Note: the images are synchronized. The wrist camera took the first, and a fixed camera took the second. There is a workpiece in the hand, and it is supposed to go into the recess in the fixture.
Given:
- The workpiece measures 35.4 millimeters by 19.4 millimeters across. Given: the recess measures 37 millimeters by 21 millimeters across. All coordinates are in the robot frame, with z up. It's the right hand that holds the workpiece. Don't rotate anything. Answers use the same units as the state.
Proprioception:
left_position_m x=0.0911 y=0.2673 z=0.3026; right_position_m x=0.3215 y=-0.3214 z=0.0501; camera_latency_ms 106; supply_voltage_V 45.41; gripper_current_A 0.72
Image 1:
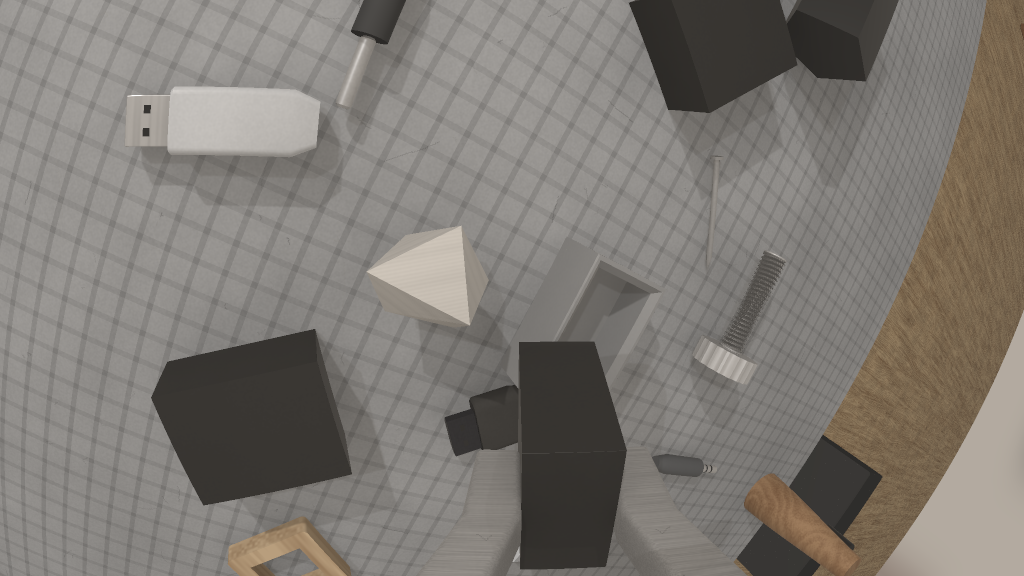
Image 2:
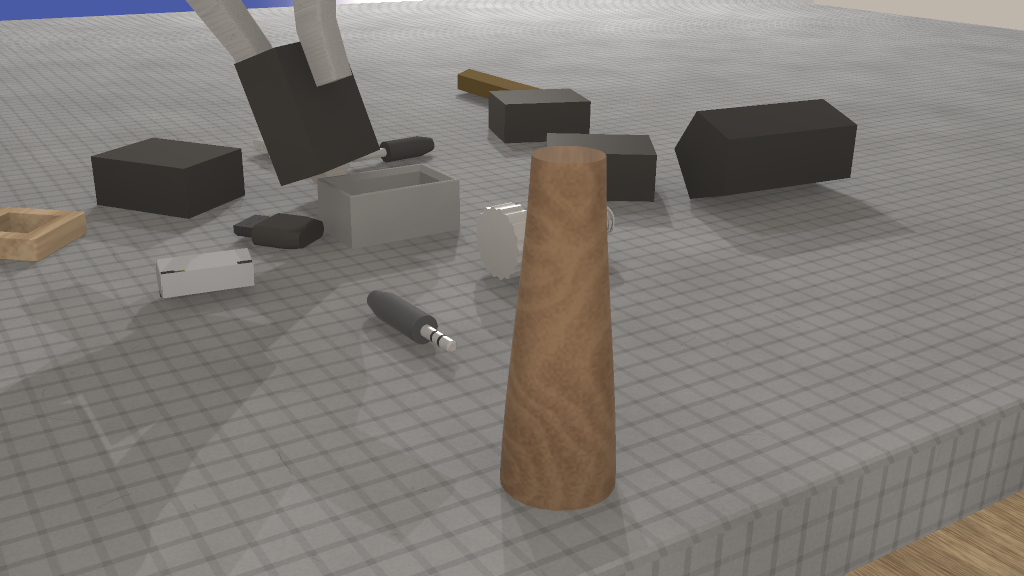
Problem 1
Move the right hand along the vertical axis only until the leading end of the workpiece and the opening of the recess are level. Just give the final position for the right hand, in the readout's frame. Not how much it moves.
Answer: x=0.3215 y=-0.3214 z=0.0451
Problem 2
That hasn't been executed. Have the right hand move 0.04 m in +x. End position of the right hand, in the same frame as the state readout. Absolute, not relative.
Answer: x=0.3615 y=-0.3214 z=0.0501
